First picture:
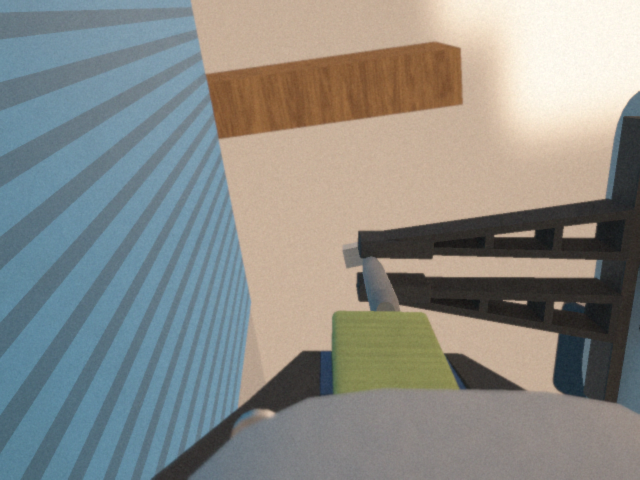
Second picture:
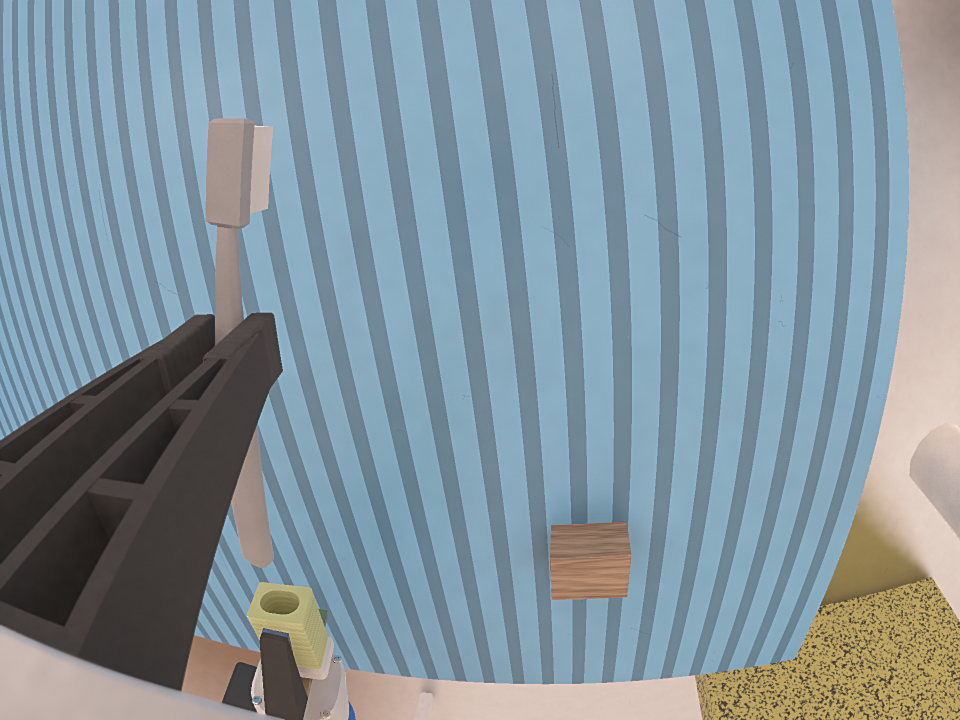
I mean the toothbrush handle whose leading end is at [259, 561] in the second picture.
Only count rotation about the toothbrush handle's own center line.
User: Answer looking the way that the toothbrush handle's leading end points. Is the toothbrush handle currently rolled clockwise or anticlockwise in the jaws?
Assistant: Clockwise
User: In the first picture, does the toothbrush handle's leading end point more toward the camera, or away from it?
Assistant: Toward
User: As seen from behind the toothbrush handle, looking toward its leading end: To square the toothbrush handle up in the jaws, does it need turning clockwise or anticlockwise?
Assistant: Anticlockwise
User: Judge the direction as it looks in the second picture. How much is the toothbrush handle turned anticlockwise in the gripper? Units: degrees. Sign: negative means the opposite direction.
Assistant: -14
